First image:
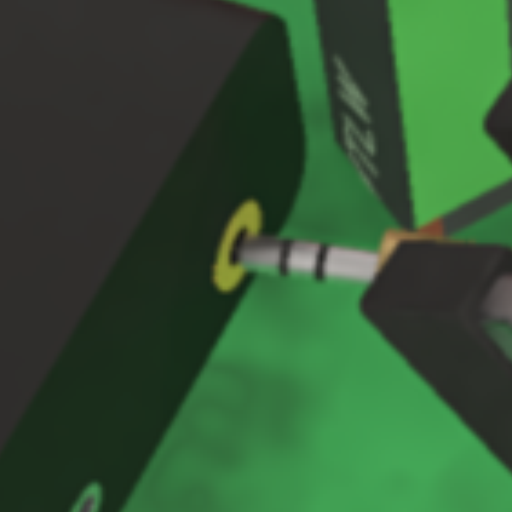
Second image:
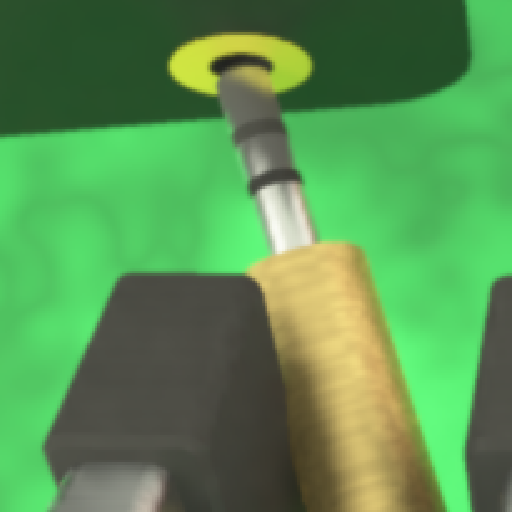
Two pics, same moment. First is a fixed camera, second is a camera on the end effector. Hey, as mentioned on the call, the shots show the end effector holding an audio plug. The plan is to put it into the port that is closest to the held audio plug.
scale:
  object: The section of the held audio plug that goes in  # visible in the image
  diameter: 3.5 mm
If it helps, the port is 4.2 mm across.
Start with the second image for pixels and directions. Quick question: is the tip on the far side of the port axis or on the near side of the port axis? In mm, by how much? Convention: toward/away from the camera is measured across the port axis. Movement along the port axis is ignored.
0.2 mm to the far side
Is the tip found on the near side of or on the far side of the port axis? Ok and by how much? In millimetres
0.2 mm to the far side
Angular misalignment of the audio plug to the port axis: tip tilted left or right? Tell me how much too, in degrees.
11° left
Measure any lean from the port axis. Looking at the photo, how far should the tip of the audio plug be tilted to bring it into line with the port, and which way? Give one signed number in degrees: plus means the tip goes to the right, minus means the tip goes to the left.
11°
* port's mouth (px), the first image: (237, 246)
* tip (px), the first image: (241, 249)
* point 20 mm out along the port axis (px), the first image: (429, 313)
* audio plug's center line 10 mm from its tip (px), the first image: (342, 266)
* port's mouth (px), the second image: (241, 66)
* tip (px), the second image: (240, 73)
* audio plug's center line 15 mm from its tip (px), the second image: (306, 284)
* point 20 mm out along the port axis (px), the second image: (267, 362)
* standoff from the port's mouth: 0.4 mm
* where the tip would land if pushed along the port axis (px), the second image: (239, 67)
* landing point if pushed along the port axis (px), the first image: (237, 248)
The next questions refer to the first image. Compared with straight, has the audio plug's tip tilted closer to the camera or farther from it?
Closer to the camera.
